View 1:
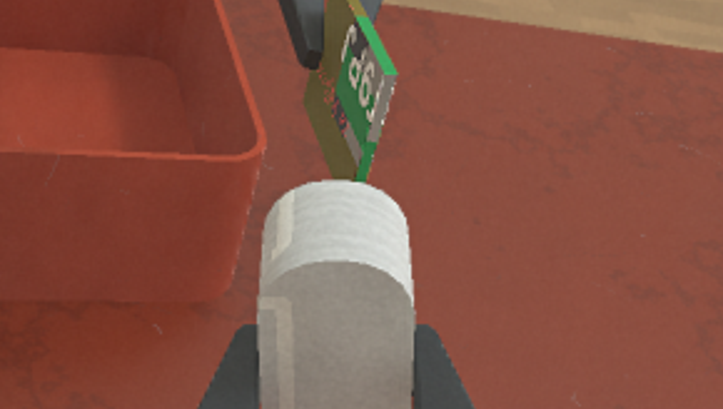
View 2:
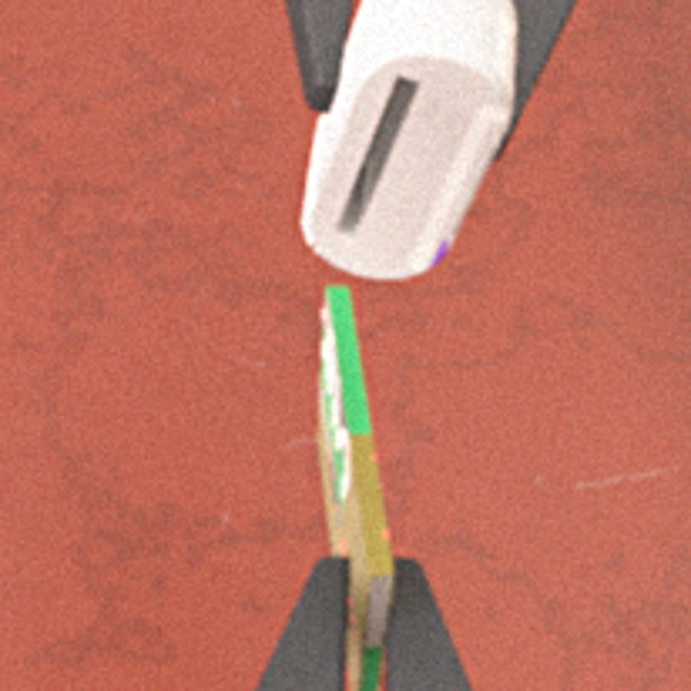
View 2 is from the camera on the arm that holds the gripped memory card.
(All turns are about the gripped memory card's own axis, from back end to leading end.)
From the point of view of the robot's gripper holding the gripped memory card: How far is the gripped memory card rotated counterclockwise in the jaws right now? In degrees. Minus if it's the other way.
-2
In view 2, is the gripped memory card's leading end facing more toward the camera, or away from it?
away
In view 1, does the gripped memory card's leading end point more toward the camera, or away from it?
toward
